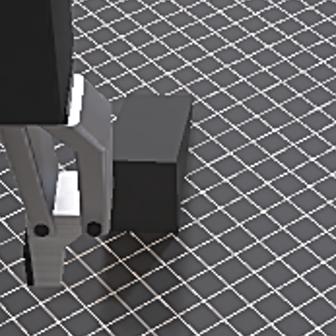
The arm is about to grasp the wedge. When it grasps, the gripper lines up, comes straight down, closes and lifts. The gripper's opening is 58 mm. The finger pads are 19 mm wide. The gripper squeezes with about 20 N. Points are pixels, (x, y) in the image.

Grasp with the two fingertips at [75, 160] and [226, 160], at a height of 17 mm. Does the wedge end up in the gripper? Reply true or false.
true
